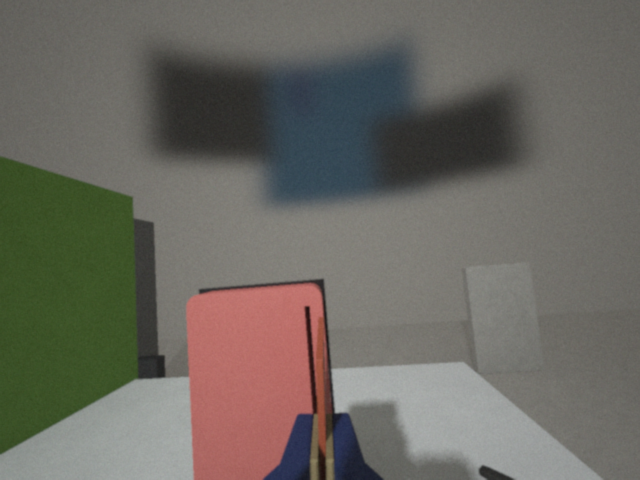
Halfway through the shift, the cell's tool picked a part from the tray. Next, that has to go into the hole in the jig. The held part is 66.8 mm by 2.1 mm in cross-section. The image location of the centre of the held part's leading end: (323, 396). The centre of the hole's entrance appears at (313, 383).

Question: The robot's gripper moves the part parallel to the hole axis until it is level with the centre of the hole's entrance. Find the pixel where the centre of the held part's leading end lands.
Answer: (323, 390)
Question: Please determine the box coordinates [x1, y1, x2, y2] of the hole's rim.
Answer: [304, 306, 322, 463]
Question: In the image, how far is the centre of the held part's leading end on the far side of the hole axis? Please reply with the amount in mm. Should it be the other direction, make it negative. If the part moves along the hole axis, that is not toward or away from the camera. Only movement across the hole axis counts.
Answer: 2.6
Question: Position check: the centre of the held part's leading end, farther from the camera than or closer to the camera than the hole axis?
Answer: farther
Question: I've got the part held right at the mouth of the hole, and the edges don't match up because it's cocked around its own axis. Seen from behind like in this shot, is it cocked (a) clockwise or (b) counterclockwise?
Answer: a
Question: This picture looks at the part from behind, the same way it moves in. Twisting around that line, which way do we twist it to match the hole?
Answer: Counterclockwise.
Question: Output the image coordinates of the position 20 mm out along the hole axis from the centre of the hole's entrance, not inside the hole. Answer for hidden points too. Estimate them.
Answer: (310, 405)
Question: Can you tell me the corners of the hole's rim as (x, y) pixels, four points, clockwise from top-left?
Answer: (304, 307), (309, 306), (322, 463), (316, 463)
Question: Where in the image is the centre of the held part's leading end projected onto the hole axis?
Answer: (312, 388)
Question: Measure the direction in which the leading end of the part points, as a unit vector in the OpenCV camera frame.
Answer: [0.01, -0.04, 1.00]
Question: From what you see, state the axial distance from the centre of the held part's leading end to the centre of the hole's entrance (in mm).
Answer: 5.2 mm
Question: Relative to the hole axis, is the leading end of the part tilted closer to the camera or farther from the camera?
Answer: closer
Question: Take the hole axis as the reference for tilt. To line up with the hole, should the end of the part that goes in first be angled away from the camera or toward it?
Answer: away
